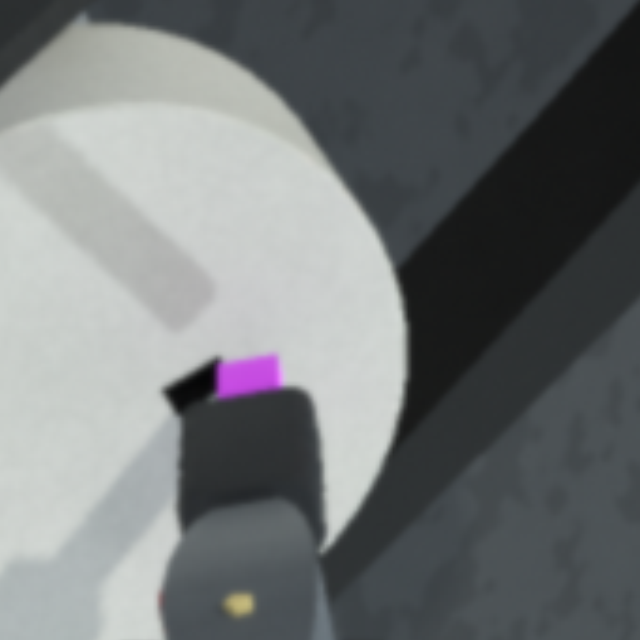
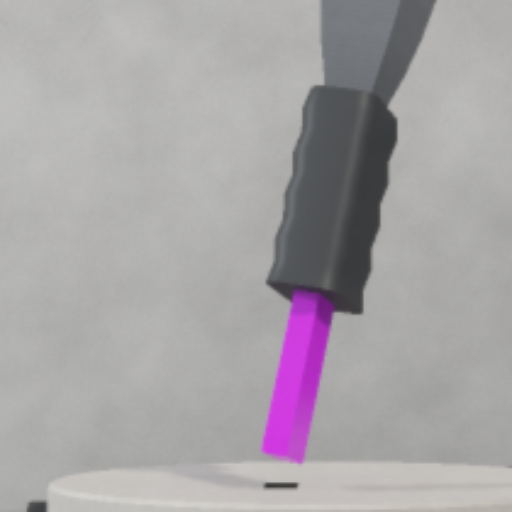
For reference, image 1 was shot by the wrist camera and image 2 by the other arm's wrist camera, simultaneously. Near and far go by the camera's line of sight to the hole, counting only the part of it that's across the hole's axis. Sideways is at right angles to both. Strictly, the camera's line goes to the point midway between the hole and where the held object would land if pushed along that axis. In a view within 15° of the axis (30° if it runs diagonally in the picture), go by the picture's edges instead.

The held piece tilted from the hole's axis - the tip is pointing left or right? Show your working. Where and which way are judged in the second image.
Tip at (282,458)
30 mm back along its center line: (361,70)
If it were straight, that would be at (283,49)
The difference has a component of 79.7 px right
At about 13.18 px/mm, that's 79.7 / 13.18 = 6.0 mm
Its back end leans asin(6.0 / 30) = 12° that way, so its tip points left
Answer: Left
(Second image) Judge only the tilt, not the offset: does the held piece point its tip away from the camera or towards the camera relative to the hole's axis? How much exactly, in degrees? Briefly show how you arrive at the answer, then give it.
If it were straight, the held piece would be seen about 86° from end-on
It's seen about 95° from end-on
Its back end leans 95 - 86 = 9° away from the camera, so its tip points towards the camera
Answer: Towards, 9°
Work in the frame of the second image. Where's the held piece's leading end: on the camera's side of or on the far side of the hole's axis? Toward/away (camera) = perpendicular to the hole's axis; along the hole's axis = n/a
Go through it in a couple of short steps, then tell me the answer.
The second image: tip at (282,458), hole at (281,485)
The first image: tip at (250,371), hole at (197,386)
Let g be the gap along the axis, d the offset away from the second image's camera, and s the offset to the right in the second image
s ≈ 0.1 mm
In the second image it looks 1.9 mm out along the axis: 1.0 g + 0.08 d = 1.9
In the first image it looks 3.7 mm across the axis (right is positive): -1.0 d - 0.09 s = 3.7
Solving: g = 2.2 mm, d = -3.7 mm
Answer: Camera's side
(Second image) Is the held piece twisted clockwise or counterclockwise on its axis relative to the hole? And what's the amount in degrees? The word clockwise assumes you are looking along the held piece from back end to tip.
Clockwise, 18°
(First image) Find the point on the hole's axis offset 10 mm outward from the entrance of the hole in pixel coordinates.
(231,452)
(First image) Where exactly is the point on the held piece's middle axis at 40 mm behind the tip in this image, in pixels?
(252,622)
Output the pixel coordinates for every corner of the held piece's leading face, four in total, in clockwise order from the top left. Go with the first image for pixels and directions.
(218,363), (277,352), (282,379), (223,389)
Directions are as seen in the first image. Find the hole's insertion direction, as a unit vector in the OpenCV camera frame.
[-0.24, -0.30, 0.92]
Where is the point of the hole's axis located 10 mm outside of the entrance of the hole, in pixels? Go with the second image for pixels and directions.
(281,349)
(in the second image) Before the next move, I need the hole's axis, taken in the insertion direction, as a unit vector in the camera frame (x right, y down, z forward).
[0.00, 0.99, -0.14]
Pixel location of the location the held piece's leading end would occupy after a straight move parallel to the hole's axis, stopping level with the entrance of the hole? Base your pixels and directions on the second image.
(281,489)
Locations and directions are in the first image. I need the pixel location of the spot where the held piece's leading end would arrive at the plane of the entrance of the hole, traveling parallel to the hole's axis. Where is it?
(243,357)
